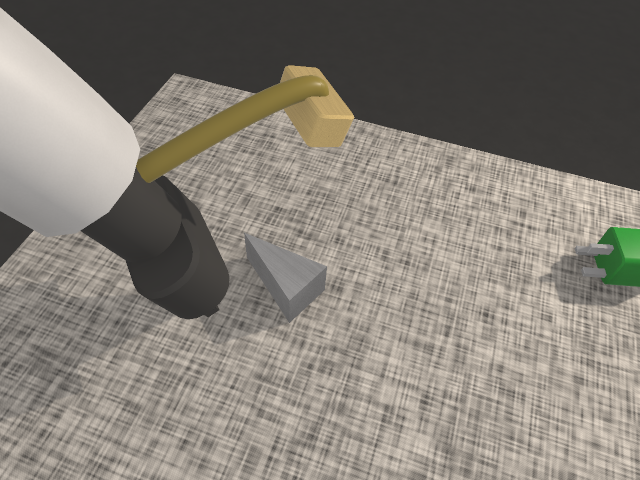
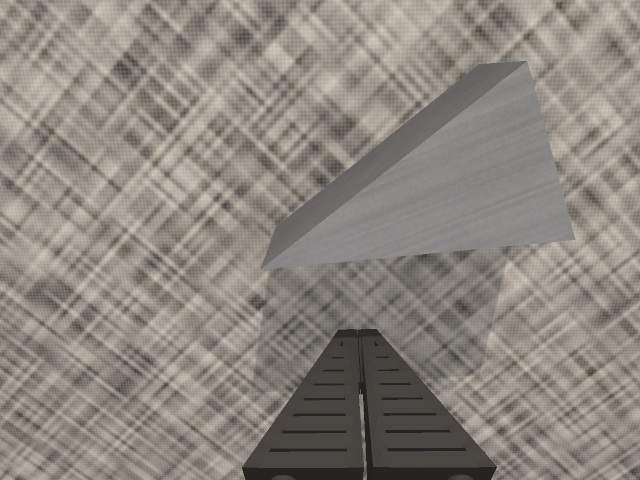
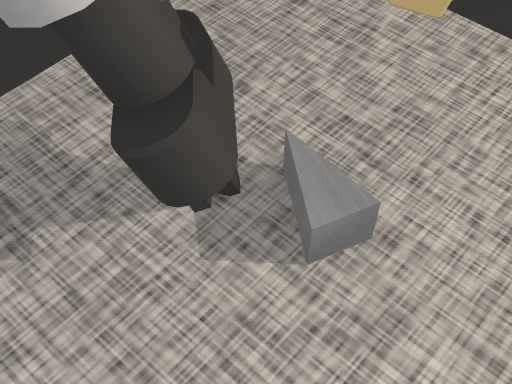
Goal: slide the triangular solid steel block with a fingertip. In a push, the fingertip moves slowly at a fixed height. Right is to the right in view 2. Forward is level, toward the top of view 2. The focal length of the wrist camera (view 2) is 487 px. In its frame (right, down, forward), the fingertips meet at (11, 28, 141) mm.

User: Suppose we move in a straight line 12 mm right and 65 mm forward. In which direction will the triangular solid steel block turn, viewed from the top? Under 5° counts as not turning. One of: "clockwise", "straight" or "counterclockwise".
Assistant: clockwise

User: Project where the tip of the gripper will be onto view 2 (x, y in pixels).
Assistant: (412, 100)

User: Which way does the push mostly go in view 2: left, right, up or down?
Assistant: up

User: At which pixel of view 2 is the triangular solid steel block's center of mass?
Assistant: (434, 180)

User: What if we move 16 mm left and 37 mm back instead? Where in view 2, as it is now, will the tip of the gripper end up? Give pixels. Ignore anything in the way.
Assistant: (304, 440)

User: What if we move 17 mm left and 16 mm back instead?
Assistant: (299, 382)
